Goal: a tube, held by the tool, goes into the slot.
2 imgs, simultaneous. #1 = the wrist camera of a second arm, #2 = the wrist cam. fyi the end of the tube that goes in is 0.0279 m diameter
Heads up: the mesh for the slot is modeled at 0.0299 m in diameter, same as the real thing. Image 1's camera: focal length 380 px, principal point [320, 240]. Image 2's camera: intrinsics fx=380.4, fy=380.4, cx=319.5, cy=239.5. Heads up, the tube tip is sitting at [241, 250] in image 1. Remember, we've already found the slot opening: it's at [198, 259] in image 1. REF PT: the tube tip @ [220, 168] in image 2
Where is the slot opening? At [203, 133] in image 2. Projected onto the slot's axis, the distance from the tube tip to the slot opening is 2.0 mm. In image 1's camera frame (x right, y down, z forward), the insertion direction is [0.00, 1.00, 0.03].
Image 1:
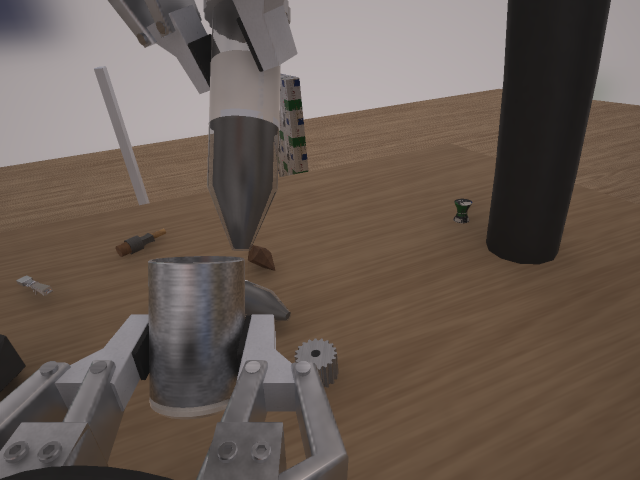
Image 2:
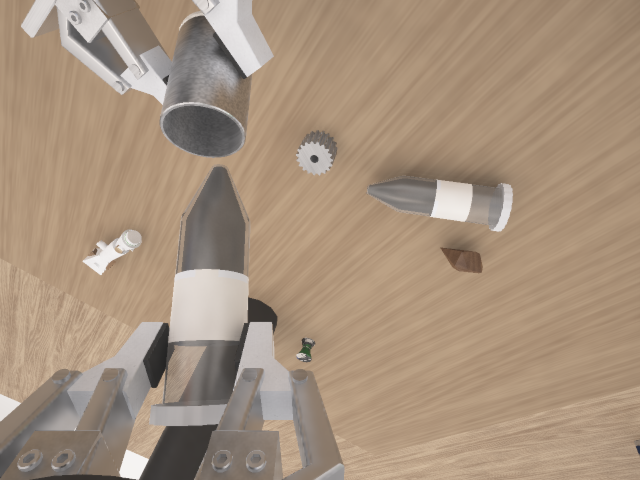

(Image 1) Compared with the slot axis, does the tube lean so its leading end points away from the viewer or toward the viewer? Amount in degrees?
toward, 3.8 deg
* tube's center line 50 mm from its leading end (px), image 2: [212, 279]
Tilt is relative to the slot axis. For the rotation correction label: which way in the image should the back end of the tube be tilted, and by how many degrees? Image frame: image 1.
Left, 2.1°
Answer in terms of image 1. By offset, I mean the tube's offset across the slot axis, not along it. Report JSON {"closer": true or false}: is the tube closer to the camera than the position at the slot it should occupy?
{"closer": false}
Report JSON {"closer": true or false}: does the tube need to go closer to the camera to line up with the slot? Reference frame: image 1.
{"closer": true}
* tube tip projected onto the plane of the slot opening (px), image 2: [220, 164]
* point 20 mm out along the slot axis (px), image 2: [196, 176]
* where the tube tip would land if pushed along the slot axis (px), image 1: [241, 255]
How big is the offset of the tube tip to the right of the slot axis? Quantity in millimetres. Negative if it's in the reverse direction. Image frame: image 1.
15.7
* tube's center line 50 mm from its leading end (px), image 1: [244, 127]
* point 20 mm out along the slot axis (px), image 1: [197, 202]
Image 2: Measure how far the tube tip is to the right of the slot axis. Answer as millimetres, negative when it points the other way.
8.3
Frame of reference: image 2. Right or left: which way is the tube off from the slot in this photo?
It's off to the right.
